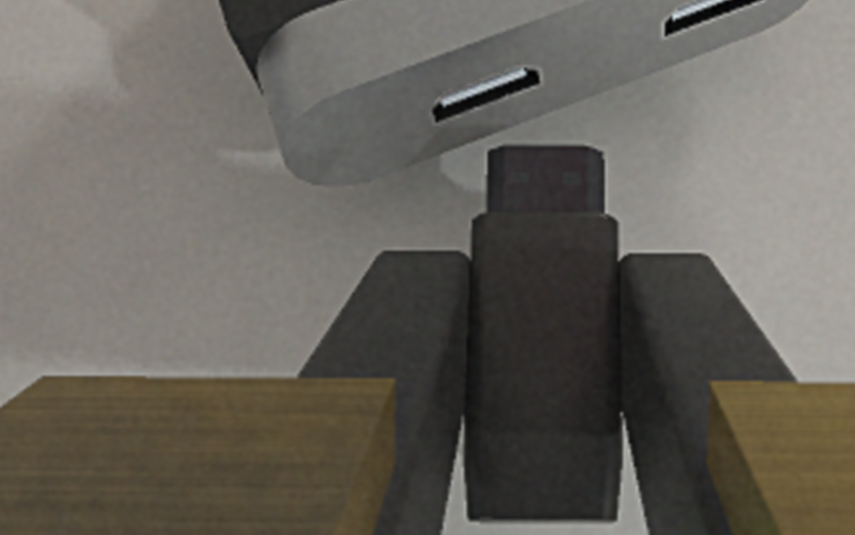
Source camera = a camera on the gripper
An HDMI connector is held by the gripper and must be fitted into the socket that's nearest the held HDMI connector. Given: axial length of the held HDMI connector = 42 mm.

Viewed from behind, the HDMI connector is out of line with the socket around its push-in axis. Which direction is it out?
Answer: Clockwise
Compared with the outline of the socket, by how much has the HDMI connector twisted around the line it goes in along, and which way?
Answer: Clockwise, 4°.
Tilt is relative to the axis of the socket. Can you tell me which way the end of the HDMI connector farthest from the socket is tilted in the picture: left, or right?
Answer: Left
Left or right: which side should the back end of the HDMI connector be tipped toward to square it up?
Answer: Right
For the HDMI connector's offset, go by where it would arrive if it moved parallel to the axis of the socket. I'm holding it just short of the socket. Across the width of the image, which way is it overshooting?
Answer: To the right.
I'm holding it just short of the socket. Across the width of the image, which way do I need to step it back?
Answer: To the left.
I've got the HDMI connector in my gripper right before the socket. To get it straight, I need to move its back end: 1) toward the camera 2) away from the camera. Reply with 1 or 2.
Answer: 1
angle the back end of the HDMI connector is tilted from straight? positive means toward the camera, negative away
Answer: -8°
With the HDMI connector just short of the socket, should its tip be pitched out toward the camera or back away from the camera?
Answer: Back away from the camera
